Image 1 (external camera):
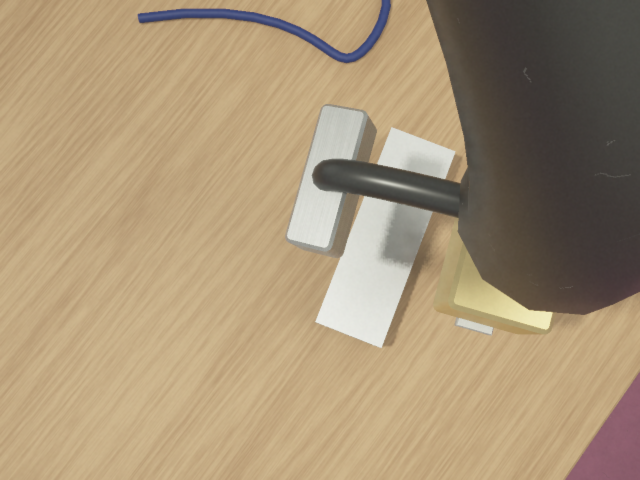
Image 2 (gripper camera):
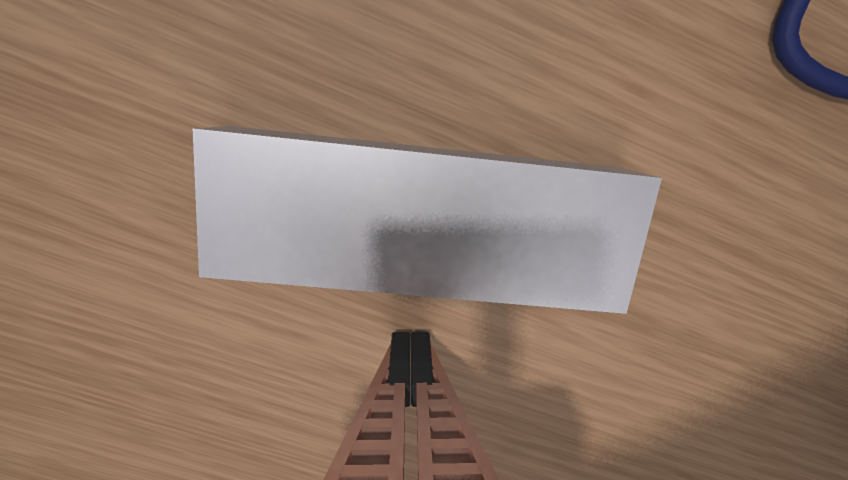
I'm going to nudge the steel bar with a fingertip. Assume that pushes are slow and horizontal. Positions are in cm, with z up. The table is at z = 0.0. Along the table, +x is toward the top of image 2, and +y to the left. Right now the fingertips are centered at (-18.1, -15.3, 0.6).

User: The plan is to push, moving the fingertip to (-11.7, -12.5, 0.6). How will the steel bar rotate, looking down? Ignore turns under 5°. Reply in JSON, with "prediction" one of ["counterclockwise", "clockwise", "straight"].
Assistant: {"prediction": "clockwise"}

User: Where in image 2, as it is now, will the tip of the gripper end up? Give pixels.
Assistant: (324, 172)

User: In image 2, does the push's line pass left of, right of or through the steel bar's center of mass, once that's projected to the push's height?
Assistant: Left of it
